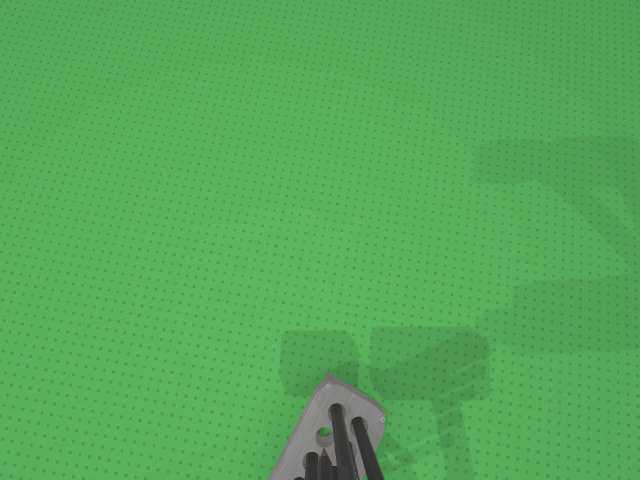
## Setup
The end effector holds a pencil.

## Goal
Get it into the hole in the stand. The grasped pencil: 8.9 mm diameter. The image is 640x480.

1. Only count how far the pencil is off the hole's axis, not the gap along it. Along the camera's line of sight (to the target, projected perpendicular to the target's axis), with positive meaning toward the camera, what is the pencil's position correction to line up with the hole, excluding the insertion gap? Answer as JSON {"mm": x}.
{"mm": -3}

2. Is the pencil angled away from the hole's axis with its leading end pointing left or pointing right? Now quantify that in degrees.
0°

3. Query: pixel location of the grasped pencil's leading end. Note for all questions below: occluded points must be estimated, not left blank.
(324,448)

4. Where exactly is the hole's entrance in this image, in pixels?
(324,437)

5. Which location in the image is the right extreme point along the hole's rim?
(333,436)

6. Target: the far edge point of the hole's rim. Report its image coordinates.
(325,447)

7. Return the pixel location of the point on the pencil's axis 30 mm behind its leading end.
(325,473)

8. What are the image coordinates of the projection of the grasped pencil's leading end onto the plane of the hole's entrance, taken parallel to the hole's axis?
(323,432)

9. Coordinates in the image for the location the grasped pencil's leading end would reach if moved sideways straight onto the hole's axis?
(325,453)
